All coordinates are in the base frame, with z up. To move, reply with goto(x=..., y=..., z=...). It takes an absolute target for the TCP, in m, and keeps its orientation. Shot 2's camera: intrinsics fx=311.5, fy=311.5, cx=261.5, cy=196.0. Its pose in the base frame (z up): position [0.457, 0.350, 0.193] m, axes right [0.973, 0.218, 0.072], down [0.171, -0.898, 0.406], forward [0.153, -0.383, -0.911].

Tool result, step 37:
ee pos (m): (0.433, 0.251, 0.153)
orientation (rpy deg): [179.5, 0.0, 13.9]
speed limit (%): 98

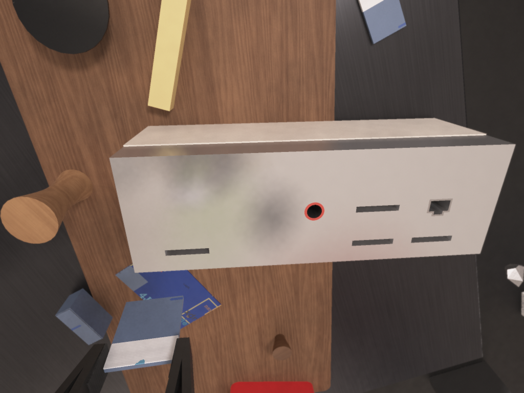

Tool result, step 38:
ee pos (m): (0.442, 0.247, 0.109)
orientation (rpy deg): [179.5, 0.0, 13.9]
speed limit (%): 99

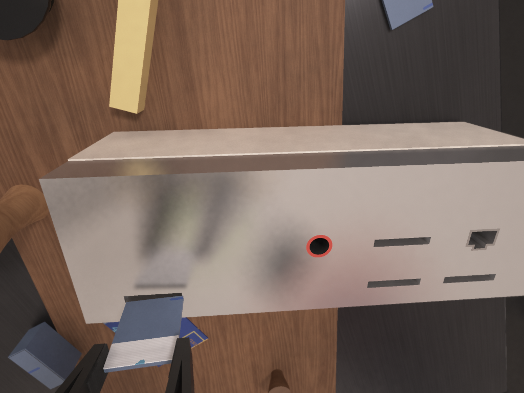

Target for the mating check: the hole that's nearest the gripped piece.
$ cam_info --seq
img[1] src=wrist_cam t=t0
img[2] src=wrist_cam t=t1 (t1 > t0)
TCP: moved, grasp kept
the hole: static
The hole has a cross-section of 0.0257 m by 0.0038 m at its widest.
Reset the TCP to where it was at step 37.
goto(x=0.433, y=0.251, z=0.153)
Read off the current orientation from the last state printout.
[179.5, 0.0, 13.9]
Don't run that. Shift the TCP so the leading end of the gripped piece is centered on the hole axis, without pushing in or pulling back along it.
goto(x=0.440, y=0.244, z=0.109)
